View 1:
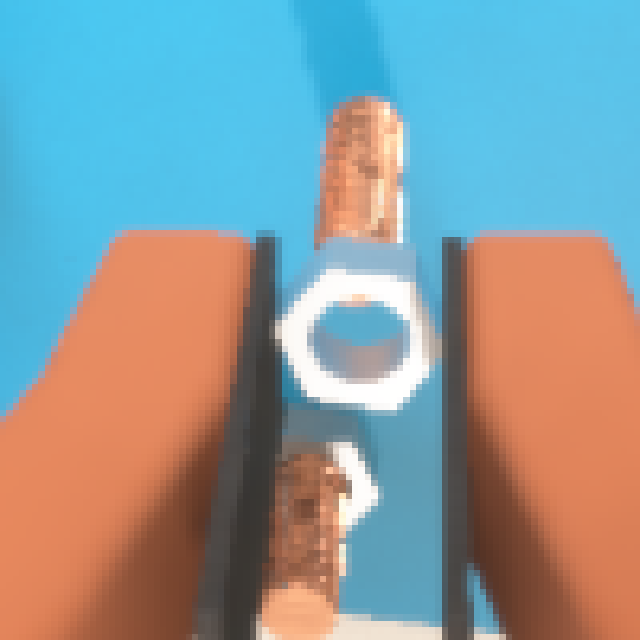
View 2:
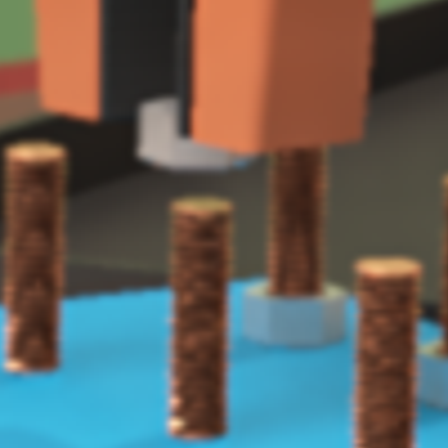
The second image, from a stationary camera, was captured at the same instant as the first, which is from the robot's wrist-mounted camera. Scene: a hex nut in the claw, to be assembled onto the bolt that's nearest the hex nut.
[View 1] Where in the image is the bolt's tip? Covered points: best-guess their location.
(354, 269)
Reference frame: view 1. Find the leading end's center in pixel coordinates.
(362, 301)
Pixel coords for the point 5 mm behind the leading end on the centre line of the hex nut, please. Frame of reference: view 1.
(360, 340)
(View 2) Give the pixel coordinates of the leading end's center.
(198, 159)
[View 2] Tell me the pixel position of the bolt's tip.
(202, 204)
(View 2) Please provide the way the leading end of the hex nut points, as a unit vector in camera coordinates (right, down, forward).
[-0.02, 0.99, 0.15]
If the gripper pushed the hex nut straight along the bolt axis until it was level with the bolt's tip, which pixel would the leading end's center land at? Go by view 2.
(197, 203)
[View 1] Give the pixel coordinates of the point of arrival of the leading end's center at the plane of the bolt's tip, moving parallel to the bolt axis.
(364, 270)
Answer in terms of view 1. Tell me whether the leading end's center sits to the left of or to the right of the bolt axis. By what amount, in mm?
0.7 mm right
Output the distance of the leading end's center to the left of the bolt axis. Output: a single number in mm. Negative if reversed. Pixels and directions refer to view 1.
-0.7
